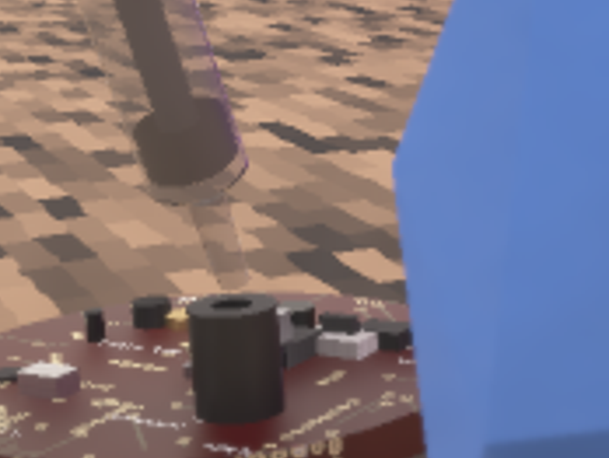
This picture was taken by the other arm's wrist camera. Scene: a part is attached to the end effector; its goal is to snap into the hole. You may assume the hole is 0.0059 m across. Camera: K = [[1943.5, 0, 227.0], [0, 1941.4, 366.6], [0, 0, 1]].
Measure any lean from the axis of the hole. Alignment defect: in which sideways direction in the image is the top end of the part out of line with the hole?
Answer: Left
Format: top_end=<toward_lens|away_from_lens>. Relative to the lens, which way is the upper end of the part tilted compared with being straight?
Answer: top_end=toward_lens
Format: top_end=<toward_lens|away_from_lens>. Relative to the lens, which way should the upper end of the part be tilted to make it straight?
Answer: top_end=away_from_lens
